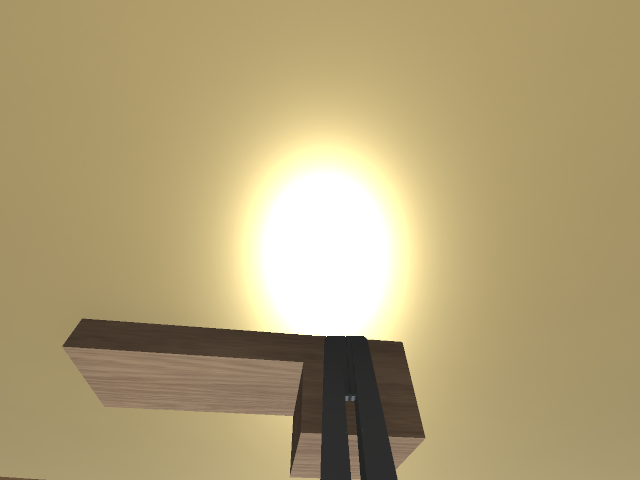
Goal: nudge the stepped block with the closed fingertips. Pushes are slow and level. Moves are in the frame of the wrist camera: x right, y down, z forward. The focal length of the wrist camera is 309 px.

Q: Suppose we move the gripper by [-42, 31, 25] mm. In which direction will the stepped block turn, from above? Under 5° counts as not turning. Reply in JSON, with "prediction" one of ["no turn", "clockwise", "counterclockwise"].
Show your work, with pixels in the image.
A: The push goes from [345, 338] to [249, 388].
In the image, it goes mostly left.
The center of mass is at [284, 394]. Projected to the push's height, it's at [285, 389].
The push's line passes above the center of mass.
Pushing left, above the center of mass, turns it counterclockwise.
Answer: {"prediction": "counterclockwise"}

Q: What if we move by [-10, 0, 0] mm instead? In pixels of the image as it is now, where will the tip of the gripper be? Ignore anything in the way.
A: [317, 338]

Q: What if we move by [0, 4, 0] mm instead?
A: [345, 348]

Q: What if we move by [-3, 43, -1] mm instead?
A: [336, 453]

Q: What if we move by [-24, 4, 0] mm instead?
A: [281, 348]

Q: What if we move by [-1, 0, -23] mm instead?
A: [348, 361]
